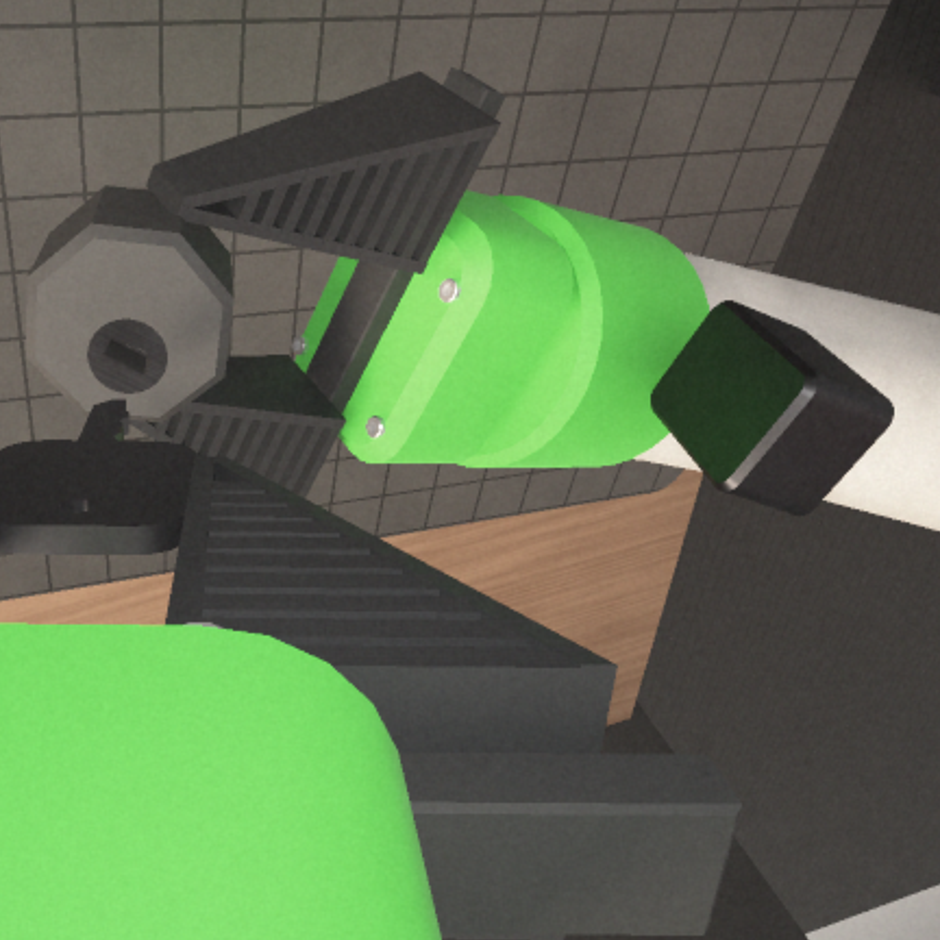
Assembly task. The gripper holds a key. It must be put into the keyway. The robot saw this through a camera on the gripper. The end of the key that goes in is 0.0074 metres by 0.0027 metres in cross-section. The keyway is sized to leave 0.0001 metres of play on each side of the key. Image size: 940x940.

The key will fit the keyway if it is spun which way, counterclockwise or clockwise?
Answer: clockwise
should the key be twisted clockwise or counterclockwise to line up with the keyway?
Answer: clockwise
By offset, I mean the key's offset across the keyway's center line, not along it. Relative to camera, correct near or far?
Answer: Near
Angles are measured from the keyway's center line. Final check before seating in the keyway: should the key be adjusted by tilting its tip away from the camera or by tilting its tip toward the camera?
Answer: It should be adjusted by tilting its tip 6.3° toward the camera.
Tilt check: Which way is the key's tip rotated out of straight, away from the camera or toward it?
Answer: The tip is rotated 6.3° away from the camera.
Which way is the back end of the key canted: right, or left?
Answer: It's canted left.
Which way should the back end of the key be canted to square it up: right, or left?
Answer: It should be canted right.
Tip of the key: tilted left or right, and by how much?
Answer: Right by 3.5°
